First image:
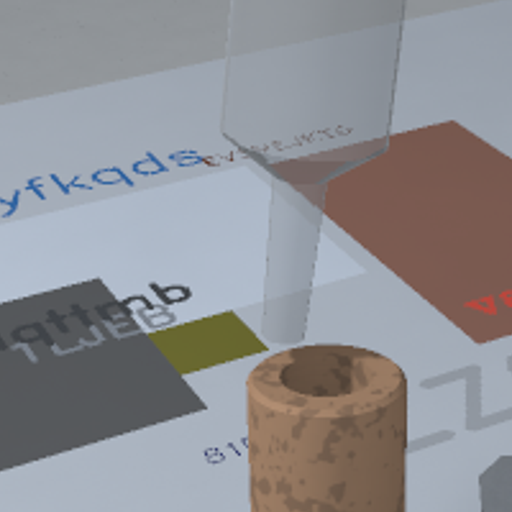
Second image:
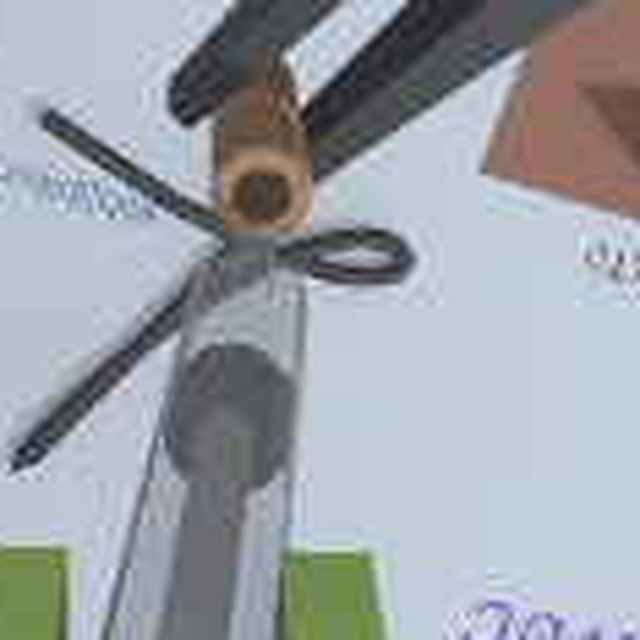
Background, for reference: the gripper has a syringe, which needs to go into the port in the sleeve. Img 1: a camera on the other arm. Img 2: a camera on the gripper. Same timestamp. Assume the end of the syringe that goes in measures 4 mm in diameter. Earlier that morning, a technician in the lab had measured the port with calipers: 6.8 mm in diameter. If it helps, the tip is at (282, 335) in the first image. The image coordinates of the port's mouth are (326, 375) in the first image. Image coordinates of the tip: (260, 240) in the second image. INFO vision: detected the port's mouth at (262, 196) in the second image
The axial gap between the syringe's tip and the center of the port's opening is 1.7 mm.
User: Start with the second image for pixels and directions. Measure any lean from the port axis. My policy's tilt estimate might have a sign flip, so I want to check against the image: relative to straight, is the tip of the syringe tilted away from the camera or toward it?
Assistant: The tip is tilted away from the camera.

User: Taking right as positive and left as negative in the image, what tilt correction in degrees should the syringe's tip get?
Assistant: -5.9°

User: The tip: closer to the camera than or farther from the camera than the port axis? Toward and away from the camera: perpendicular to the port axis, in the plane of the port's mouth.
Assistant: farther

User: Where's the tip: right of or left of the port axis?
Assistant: left

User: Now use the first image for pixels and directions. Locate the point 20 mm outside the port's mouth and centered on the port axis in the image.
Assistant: (322, 110)

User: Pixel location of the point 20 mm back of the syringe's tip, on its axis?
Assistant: (310, 73)

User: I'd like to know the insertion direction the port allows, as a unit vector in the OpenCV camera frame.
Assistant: [0.01, 0.94, 0.33]

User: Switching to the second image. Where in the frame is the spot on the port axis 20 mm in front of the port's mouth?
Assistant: (270, 285)

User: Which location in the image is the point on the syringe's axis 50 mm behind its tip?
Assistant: (214, 506)

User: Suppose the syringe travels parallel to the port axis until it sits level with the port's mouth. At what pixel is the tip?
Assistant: (259, 233)

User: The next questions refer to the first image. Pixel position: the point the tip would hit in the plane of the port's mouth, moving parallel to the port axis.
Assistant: (283, 356)

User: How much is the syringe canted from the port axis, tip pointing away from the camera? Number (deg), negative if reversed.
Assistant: -2.0

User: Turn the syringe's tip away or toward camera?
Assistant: away
